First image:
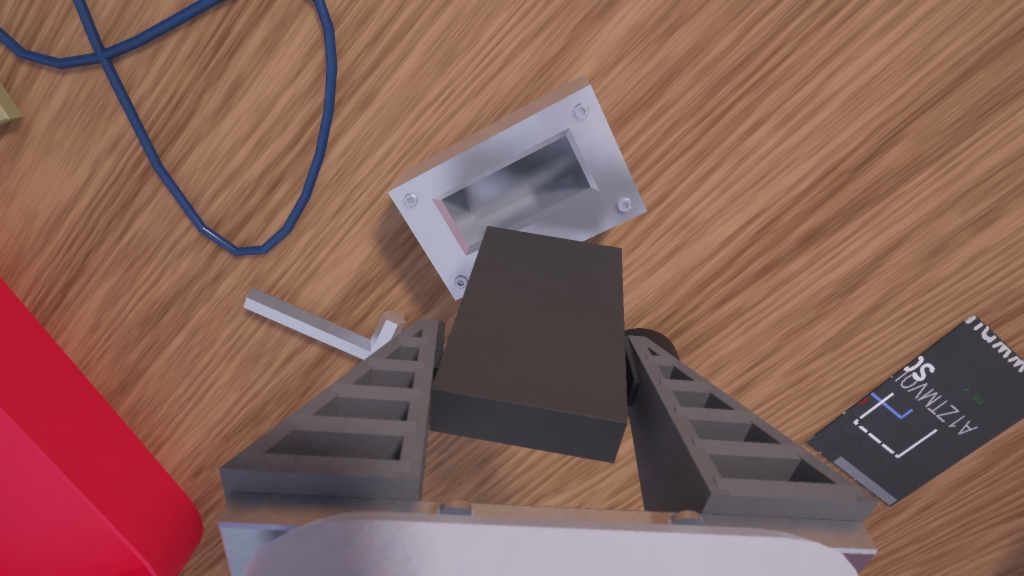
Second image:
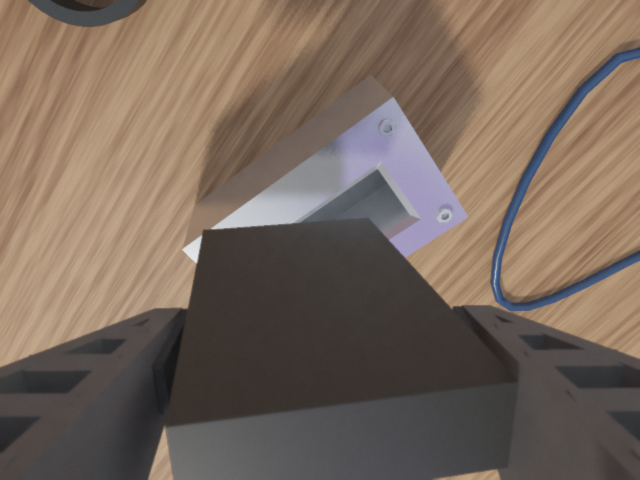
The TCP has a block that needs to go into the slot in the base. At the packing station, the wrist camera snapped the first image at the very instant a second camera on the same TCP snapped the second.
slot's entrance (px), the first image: x=515, y=195
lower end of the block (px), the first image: x=550, y=255
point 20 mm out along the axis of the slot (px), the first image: x=511, y=214
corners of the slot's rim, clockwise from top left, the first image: x=440, y=201, x=566, y=136, x=591, y=188, x=468, y=248
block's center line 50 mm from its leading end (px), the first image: x=533, y=369
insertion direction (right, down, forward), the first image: [0.04, -0.44, 0.90]
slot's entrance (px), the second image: x=331, y=239
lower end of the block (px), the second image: x=288, y=248
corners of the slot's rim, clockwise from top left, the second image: x=250, y=259, x=379, y=171, x=411, y=218, x=288, y=299
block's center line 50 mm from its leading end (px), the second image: x=325, y=364
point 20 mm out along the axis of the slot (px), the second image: x=340, y=276
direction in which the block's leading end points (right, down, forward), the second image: [-0.16, -0.32, 0.93]
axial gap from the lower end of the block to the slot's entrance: 2.14 cm
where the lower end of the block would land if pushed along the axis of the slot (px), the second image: x=285, y=209
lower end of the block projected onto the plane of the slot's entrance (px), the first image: x=550, y=230

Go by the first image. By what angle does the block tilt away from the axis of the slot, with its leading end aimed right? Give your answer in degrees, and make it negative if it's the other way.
+4

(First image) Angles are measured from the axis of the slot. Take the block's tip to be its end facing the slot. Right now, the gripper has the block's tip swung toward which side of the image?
Right

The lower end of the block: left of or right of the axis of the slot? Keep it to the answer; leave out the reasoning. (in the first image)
right

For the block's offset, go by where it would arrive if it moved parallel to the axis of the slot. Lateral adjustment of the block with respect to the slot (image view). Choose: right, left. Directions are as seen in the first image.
Left

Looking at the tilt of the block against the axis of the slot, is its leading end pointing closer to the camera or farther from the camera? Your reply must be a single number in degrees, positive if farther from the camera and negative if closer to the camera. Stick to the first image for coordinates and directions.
-10

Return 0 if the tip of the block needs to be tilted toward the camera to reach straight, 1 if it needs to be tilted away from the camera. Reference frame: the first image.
1

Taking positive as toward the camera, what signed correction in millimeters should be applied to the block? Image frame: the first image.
+11.2 mm

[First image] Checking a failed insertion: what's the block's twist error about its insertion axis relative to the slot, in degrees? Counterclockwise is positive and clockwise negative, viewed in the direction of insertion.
-35°

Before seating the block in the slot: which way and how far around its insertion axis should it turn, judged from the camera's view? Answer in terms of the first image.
counterclockwise 35°

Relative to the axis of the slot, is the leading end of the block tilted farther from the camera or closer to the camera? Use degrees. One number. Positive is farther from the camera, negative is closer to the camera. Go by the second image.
+9
